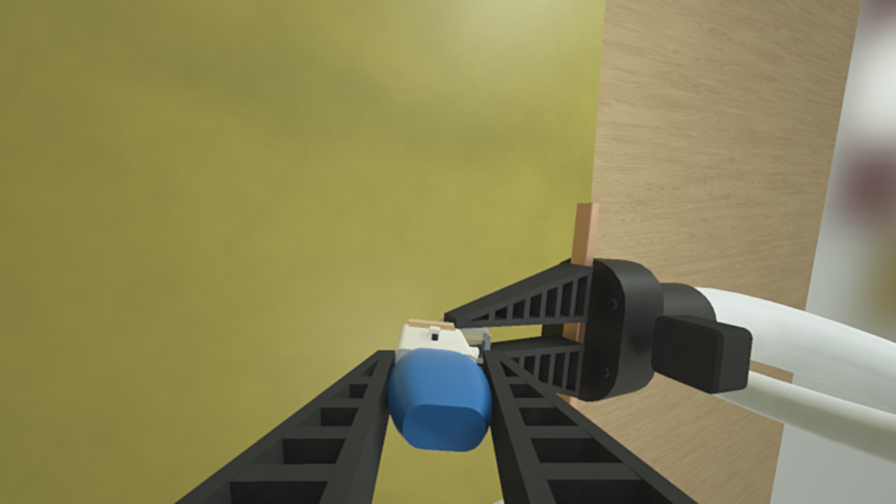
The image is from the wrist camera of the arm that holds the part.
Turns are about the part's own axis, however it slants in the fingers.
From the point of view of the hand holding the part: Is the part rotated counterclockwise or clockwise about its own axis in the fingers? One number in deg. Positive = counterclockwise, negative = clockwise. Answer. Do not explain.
-6
